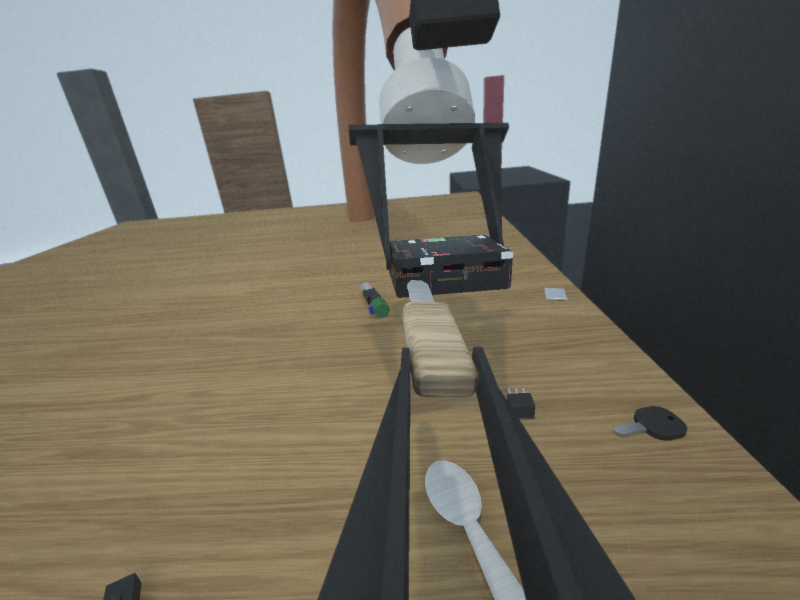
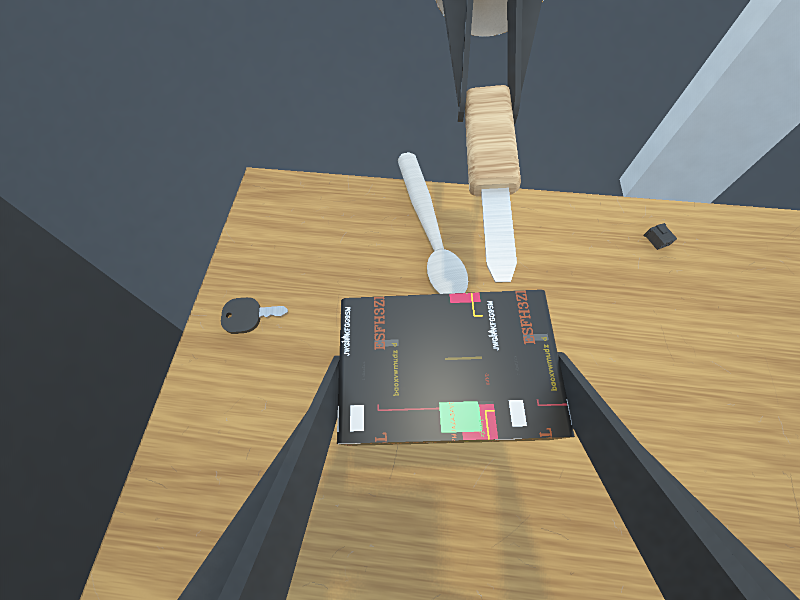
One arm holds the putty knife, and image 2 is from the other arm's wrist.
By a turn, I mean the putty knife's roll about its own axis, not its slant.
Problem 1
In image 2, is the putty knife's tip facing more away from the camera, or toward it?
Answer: Toward
